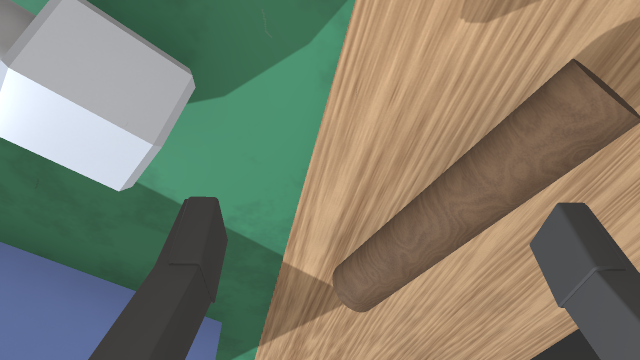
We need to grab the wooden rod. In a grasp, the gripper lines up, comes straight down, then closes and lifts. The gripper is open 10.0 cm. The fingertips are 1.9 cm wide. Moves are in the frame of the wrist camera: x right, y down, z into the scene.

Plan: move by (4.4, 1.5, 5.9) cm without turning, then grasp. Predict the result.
The fingers miss it, and close on air.

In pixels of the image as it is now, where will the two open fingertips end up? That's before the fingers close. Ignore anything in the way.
(351, 239) and (564, 242)

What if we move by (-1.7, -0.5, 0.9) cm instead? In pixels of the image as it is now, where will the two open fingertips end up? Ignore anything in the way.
(178, 202) and (474, 207)

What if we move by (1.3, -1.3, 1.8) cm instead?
(271, 179) and (548, 184)
